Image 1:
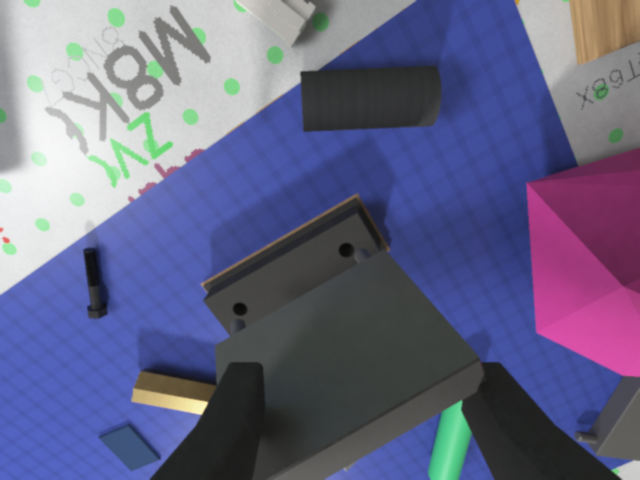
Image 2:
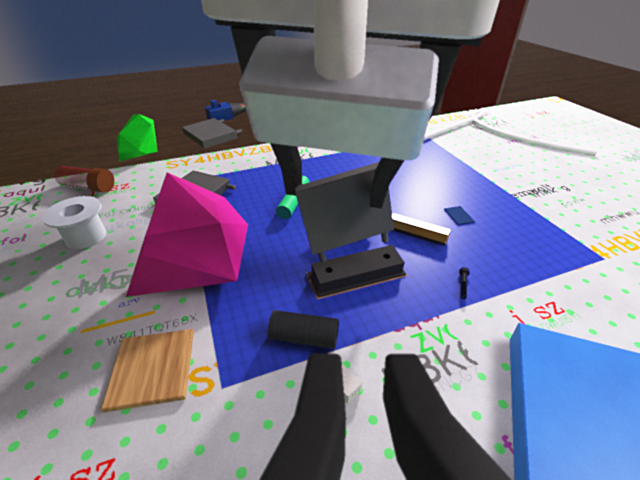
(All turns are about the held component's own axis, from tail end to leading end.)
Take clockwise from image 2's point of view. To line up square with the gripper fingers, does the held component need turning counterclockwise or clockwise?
Clockwise

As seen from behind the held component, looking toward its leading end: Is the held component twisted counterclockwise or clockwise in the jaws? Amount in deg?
Counterclockwise, 25.4 degrees
